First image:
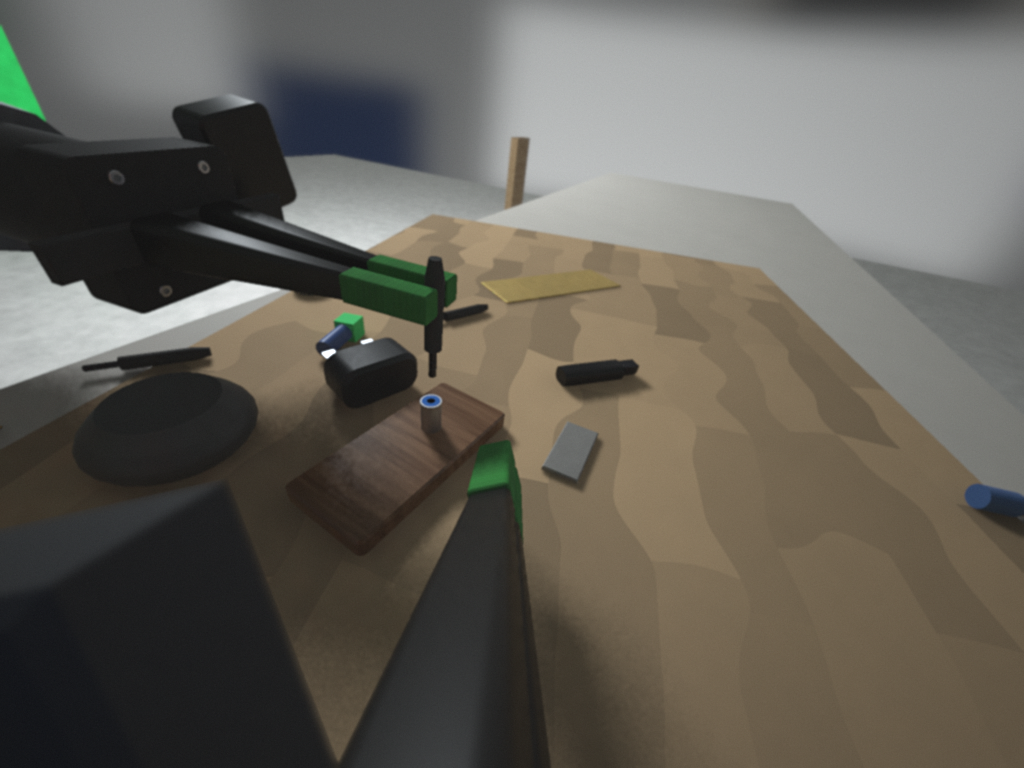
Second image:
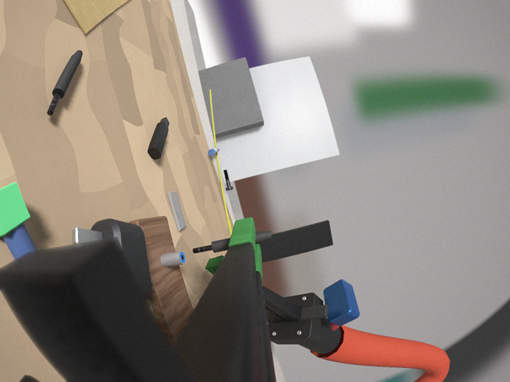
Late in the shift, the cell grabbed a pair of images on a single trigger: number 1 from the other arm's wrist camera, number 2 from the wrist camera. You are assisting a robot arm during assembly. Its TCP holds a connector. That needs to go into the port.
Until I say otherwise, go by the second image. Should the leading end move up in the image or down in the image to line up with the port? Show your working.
Leading end at [193, 251], port at [182, 257]
Gap along the axis ≈ 10.1 mm
Pushed straight in, it lands at [179, 253]
Its miss has a component of 4.5 px up in the image
Scale that way ≈ 1.49 px/mm
Offset = 4.5 / 1.49 = 3.0 mm
Final answer: down

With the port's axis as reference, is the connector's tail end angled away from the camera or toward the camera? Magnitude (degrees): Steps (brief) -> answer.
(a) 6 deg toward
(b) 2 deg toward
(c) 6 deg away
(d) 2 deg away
If it were straight, the connector would be seen about 67° from end-on
It's seen about 69° from end-on
Its tail end leans 69 - 67 = 2° away from the camera, so its leading end points toward the camera
Final answer: d

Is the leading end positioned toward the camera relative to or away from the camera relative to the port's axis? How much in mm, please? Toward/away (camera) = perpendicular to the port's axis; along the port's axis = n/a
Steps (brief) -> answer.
The second image: leading end at [193, 251], port at [182, 257]
The first image: leading end at [432, 376], port at [431, 400]
Let g be the gap along the axis, d the offset away from the second image's camera, and s the offset downward in the second image
s ≈ -3.1 mm
In the second image it looks 7.8 mm out along the axis: 0.9 g + 0.45 d = 7.8
In the first image it looks 10.5 mm out along the axis: 0.79 g - 0.48 d - 0.38 s = 10.5
Solving: g = 10.1 mm, d = -2.8 mm
Final answer: toward, 2.8 mm

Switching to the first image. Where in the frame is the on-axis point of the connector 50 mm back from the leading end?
[435, 262]

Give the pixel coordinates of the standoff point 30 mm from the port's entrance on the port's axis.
[430, 340]

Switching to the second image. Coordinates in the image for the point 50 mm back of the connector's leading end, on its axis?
[269, 235]

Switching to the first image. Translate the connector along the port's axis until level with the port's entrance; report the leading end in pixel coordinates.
[432, 395]
